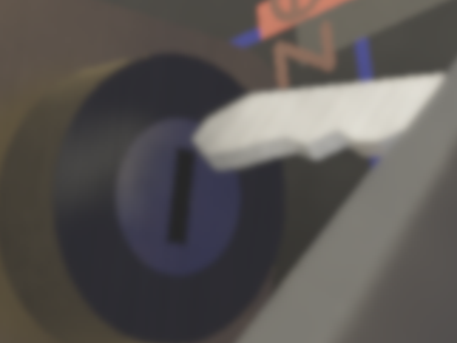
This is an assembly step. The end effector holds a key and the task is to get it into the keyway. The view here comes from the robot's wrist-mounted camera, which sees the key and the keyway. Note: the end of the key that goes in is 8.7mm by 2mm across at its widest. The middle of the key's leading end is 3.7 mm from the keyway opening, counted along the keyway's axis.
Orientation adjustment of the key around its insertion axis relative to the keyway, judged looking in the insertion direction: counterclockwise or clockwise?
counterclockwise

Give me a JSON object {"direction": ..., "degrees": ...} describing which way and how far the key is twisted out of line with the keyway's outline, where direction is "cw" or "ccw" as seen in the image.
{"direction": "cw", "degrees": 35}

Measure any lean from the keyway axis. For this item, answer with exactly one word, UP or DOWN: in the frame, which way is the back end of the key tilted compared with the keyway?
DOWN

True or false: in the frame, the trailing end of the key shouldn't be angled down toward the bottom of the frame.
True

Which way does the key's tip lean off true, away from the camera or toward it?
Toward

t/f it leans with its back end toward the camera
false

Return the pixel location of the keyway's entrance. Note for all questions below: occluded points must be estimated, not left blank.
(181, 195)

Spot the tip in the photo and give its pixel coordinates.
(205, 136)

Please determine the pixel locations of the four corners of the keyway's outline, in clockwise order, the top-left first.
(176, 146), (196, 150), (185, 245), (165, 242)

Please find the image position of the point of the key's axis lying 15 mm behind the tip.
(344, 123)

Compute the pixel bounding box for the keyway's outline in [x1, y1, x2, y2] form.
[165, 146, 196, 245]

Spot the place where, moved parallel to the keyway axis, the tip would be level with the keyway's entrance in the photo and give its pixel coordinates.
(173, 143)
